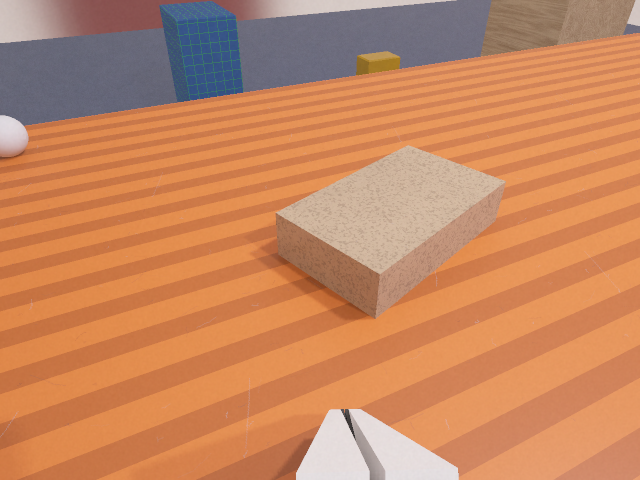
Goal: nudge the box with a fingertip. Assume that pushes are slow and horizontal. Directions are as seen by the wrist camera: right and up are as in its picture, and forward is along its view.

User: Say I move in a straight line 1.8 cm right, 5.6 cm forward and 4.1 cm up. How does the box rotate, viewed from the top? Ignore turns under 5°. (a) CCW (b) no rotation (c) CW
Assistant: b

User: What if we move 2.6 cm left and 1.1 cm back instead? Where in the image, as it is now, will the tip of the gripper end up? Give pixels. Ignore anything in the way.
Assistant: (254, 438)

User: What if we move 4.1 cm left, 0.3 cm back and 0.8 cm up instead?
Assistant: (206, 400)
